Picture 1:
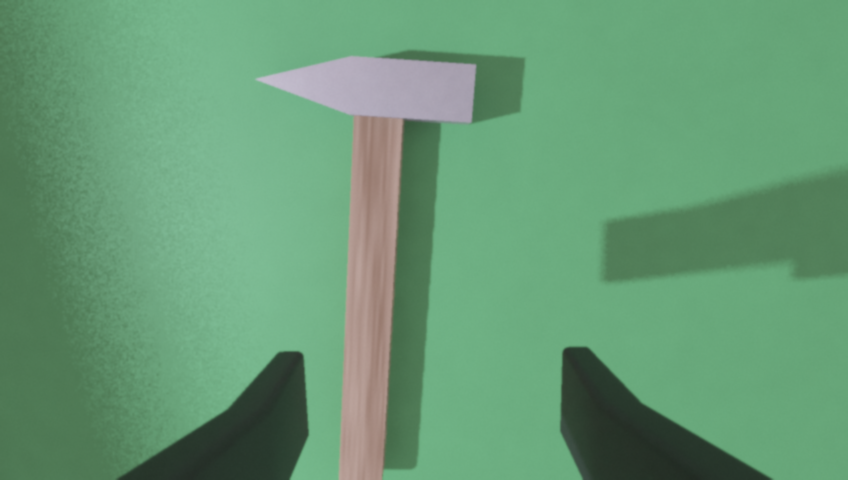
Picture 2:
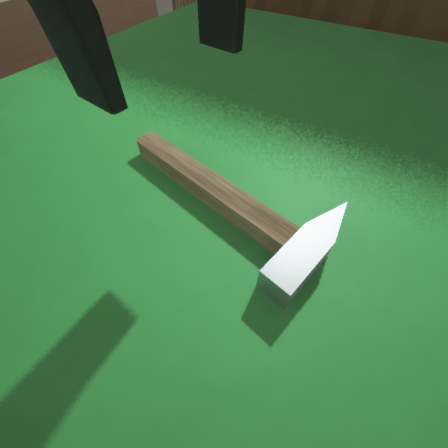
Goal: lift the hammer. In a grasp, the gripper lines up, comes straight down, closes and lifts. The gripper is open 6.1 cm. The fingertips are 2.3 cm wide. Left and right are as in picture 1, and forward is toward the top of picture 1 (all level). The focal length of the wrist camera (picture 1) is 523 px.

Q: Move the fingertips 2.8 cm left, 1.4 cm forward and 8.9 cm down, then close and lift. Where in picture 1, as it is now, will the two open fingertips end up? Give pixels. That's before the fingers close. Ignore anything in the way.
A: (285, 259) and (437, 256)

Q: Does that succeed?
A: Yes
